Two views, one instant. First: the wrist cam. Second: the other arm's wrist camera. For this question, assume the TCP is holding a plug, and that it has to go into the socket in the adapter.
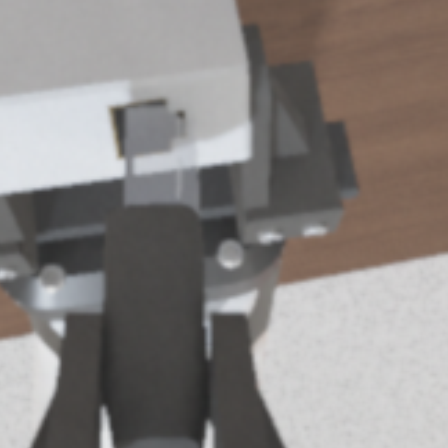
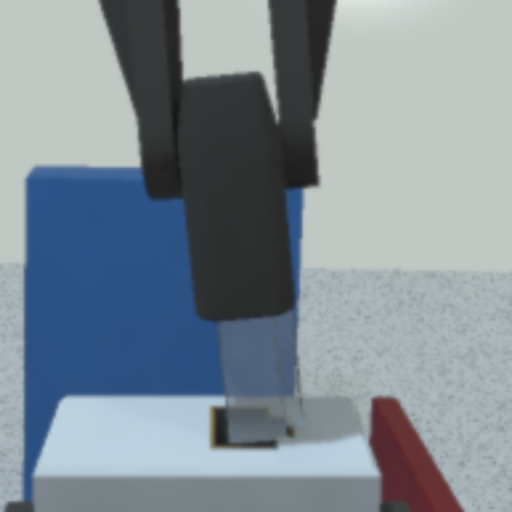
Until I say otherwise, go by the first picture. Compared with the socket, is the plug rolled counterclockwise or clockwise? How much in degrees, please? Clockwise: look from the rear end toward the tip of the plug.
0°

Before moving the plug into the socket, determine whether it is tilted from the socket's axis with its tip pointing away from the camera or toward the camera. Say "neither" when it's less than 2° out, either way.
neither

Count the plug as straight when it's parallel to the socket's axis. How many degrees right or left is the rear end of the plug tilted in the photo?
6° left.
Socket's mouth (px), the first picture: (141, 129)
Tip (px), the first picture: (154, 130)
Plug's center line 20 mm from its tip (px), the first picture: (155, 271)
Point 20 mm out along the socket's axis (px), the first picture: (157, 268)
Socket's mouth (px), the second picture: (241, 426)
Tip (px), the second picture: (256, 422)
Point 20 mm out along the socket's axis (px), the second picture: (242, 263)
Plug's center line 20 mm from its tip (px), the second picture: (240, 259)
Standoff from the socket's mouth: 0.5 mm
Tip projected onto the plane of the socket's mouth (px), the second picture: (256, 426)
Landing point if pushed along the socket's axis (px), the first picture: (154, 127)
